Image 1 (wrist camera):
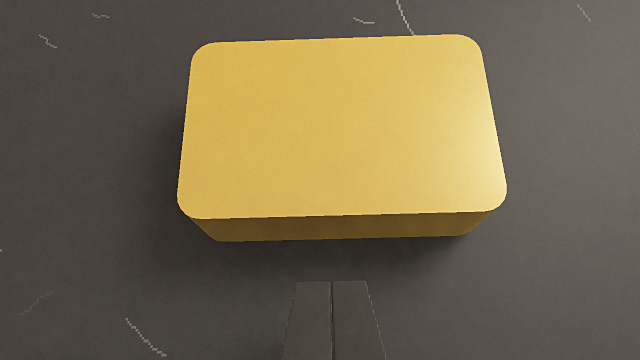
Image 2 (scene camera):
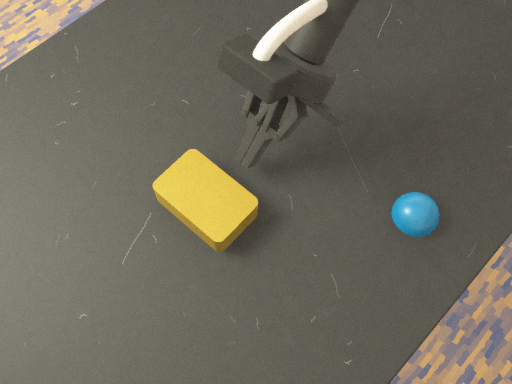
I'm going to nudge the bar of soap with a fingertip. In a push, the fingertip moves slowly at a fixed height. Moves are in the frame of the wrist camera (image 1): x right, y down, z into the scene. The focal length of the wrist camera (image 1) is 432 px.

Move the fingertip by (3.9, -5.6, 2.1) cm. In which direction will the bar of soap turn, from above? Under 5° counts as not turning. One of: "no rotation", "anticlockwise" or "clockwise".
anticlockwise
